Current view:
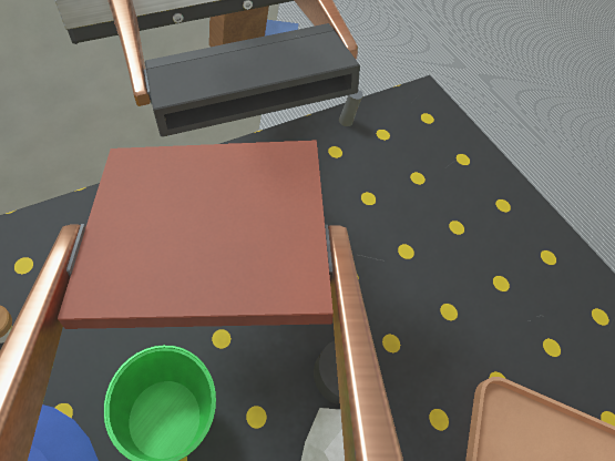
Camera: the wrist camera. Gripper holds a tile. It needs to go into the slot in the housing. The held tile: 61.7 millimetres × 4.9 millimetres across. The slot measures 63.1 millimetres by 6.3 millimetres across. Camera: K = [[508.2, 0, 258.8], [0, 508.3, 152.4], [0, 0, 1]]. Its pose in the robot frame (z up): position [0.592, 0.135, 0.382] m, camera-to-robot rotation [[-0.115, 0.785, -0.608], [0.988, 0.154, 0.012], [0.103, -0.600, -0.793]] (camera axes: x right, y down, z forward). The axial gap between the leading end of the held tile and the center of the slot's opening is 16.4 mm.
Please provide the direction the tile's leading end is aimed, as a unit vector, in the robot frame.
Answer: [-0.99, -0.09, -0.13]
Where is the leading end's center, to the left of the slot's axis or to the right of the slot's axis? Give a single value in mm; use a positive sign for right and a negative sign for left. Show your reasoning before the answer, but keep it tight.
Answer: Leading end at [213, 149], slot at [261, 101]
Gap along the axis ≈ 16.4 mm
Pushed straight in, it lands at [203, 116]
Its miss has a component of 59.2 px left
Scale that way ≈ 3.07 px/mm
Offset = 59.2 / 3.07 = 19.3 mm
Answer: -19.3
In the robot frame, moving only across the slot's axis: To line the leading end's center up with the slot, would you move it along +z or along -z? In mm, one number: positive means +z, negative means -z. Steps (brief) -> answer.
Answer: Move right ≈ 19.3 mm, along [-0.39, 0.88, 0.29]
Move to the far side ≈ 2.0 mm, along [0.07, 0.34, -0.94]
z: 19.3 × 0.29 + 2.0 × -0.94 = 3.7 mm
Answer: +3.7
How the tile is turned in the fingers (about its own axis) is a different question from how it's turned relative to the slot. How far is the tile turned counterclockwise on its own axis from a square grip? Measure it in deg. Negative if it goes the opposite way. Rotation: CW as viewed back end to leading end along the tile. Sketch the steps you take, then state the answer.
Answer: Across its leading end, its midline runs from [112, 153] to [316, 145]
Square in the fingers, that would run from [111, 149] to [316, 149]
So it's rolled about 3° counterclockwise
Answer: +3
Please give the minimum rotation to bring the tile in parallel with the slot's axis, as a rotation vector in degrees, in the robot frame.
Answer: [-2, -4, 15]
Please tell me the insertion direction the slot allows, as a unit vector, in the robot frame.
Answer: [-0.92, -0.34, -0.20]
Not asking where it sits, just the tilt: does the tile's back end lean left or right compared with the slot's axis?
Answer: Left
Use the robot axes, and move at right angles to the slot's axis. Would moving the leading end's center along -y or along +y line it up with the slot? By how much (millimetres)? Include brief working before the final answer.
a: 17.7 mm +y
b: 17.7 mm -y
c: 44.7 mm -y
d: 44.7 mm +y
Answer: Move right ≈ 19.3 mm, along [-0.39, 0.88, 0.29]
Move to the far side ≈ 2.0 mm, along [0.07, 0.34, -0.94]
y: 19.3 × 0.88 + 2.0 × 0.34 = 17.7 mm
Answer: a
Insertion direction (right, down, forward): [-0.25, -0.66, 0.71]
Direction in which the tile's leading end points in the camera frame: [0.01, -0.71, 0.71]
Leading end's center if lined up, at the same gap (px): [274, 132]
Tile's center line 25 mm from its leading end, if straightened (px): [231, 210]
